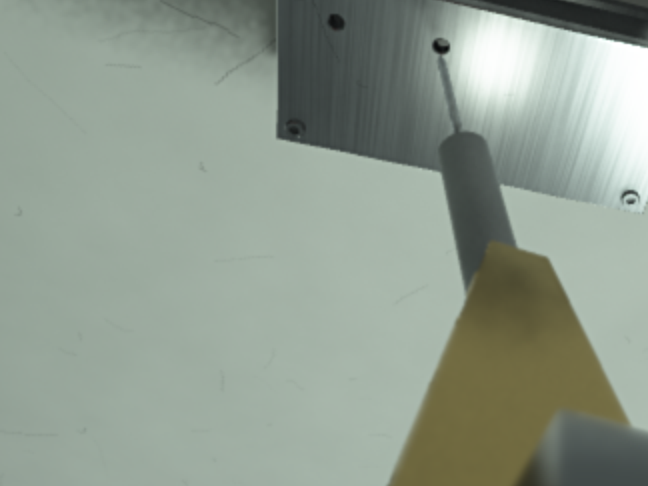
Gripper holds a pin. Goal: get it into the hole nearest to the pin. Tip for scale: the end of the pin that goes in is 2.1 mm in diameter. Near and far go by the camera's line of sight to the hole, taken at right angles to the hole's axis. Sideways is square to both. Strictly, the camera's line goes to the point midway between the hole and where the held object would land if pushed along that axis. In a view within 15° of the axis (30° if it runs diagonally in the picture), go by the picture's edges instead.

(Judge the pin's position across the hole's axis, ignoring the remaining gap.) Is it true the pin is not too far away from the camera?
Yes
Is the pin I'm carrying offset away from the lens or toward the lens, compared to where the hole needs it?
It's offset toward the lens.
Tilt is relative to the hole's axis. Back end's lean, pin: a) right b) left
a
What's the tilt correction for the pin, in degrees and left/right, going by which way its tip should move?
18° right
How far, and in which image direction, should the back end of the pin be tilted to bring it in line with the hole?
18° to the left
